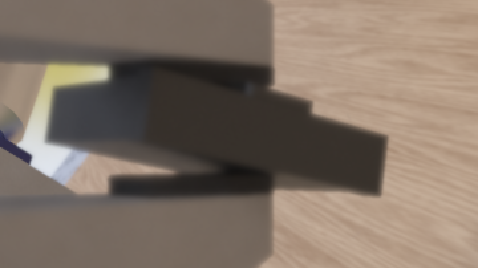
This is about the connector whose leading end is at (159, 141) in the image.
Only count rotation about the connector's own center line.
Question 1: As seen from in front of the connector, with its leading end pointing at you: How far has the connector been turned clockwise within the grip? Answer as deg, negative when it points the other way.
-10.9

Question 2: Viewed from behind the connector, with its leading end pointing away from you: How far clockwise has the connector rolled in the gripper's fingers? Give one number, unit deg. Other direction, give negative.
10.9
